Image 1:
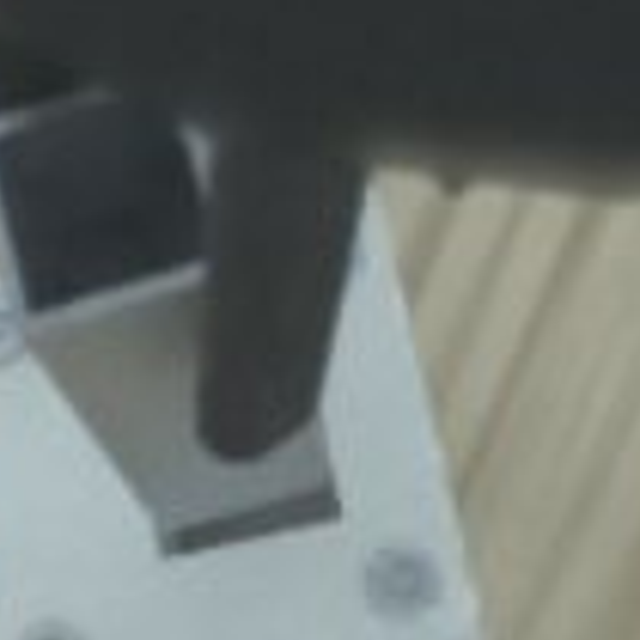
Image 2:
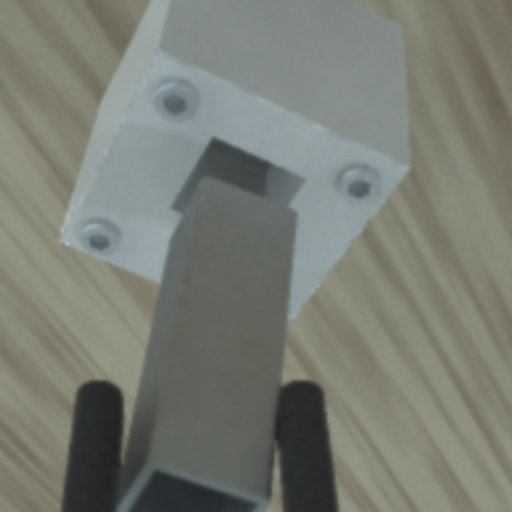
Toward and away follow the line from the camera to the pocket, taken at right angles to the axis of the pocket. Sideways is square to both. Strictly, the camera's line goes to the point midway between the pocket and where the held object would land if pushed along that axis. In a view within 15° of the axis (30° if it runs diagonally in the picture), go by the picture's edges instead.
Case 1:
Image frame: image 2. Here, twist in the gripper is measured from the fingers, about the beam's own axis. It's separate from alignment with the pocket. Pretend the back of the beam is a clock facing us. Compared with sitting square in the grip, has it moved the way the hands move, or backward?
It has moved the way the hands move, 21°.
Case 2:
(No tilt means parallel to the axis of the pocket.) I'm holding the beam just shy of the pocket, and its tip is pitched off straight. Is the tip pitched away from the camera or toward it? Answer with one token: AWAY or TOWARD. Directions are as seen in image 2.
TOWARD
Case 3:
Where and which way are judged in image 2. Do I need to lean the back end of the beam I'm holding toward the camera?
Yes.
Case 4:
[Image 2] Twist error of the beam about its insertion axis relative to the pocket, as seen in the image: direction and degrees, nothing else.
counterclockwise 4°
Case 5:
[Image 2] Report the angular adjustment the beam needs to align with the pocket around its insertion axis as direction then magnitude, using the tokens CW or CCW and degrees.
CW 4
